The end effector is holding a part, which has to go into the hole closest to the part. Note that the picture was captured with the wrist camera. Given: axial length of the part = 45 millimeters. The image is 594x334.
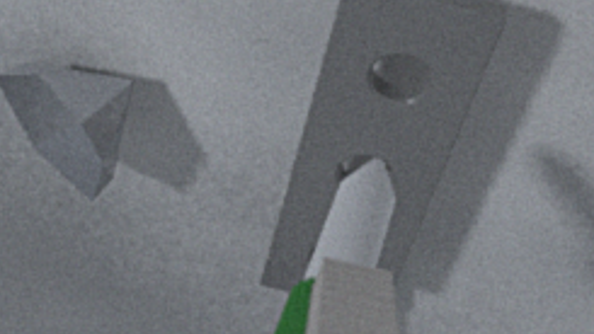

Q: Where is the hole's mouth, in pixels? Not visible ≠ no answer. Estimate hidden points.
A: [399, 79]

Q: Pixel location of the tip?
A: [377, 164]

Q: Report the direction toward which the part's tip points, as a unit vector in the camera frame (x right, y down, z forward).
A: [0.19, -0.53, 0.83]

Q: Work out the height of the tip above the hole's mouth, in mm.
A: 25.6 mm

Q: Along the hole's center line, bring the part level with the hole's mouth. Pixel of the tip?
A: [386, 70]

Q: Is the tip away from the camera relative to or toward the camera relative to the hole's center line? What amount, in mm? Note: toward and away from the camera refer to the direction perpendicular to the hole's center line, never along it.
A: toward, 1.8 mm

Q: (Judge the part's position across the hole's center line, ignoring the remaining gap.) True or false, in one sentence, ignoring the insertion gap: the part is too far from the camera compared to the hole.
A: False, it is not too far from the camera.

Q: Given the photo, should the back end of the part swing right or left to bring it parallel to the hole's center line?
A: right

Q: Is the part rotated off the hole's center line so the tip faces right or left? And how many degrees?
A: right, 9°
